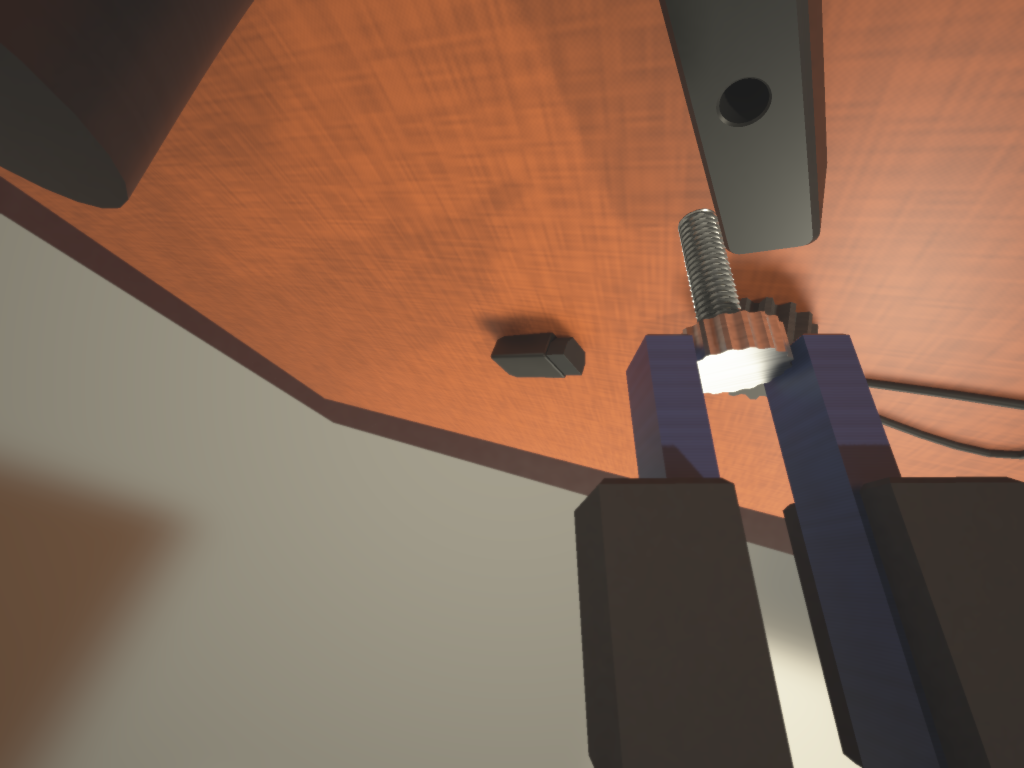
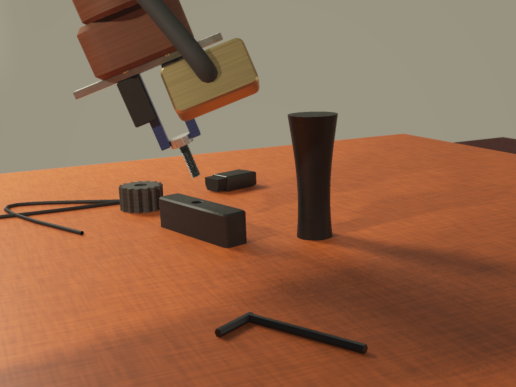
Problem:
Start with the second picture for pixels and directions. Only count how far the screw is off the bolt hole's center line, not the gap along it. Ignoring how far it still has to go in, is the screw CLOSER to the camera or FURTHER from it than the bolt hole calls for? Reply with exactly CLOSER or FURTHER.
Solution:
FURTHER
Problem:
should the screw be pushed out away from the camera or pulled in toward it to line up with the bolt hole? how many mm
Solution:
pulled in toward the camera, 13.6 mm
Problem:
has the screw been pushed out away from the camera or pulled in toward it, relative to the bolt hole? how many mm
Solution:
pushed out away from the camera, 13.6 mm
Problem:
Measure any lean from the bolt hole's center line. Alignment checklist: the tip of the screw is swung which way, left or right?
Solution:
right
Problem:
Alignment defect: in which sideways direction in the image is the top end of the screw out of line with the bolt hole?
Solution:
Left
